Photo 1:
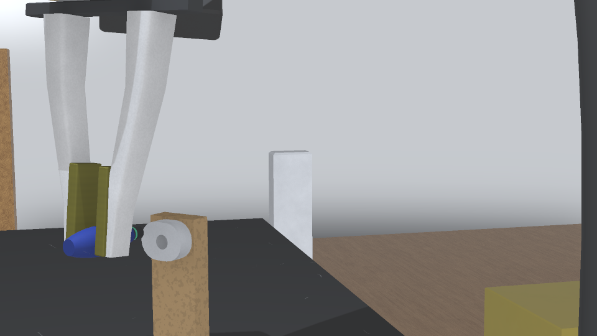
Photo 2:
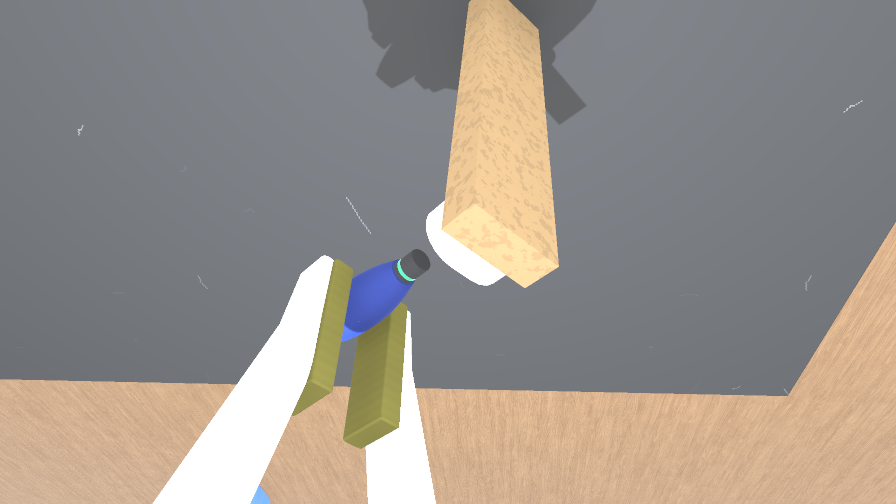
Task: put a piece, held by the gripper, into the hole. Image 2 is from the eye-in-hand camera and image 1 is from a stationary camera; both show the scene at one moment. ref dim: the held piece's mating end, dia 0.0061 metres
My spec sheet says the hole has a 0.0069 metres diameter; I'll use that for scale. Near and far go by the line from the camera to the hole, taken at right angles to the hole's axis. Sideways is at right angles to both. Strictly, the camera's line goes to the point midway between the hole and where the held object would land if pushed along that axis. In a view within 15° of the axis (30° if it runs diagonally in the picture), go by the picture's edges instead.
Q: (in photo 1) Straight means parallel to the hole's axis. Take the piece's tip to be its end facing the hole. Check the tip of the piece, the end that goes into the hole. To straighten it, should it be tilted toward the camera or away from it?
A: Away from it

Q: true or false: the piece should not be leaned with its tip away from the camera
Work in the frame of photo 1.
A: false

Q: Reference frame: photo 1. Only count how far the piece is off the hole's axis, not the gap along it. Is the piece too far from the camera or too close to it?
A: Too far from the camera, by 6 mm.
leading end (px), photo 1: (139, 232)
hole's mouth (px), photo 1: (161, 242)
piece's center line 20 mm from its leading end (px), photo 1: (107, 239)
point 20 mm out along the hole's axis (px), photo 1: (132, 249)
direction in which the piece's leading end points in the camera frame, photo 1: [0.55, -0.10, 0.83]
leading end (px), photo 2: (421, 259)
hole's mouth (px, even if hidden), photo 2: (464, 247)
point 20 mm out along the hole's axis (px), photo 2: (414, 286)
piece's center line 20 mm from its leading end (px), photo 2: (370, 296)
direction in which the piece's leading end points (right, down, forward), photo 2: [0.68, -0.48, -0.55]
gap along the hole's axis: 7 mm
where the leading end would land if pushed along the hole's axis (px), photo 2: (439, 245)
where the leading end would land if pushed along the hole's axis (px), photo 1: (148, 229)

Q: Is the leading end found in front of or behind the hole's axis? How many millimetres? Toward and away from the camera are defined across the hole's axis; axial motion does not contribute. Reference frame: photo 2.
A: 8 mm in front
